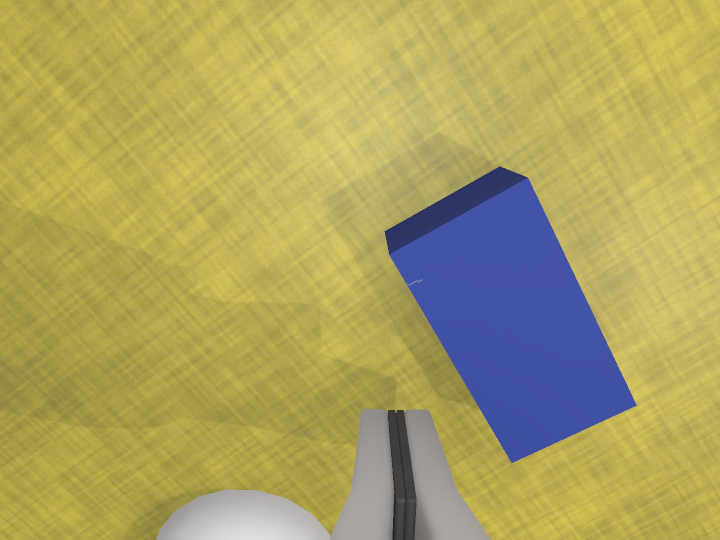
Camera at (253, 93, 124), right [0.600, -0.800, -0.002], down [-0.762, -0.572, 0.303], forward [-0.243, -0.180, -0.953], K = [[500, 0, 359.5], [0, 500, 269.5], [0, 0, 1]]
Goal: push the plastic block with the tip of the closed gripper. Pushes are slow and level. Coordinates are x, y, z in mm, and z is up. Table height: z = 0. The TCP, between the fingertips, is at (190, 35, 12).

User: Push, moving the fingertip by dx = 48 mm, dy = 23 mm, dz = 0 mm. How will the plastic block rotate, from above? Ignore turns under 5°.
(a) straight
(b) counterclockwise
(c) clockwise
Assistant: c

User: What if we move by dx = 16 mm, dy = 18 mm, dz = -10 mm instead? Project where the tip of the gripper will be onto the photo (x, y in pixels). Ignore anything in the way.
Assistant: (377, 347)
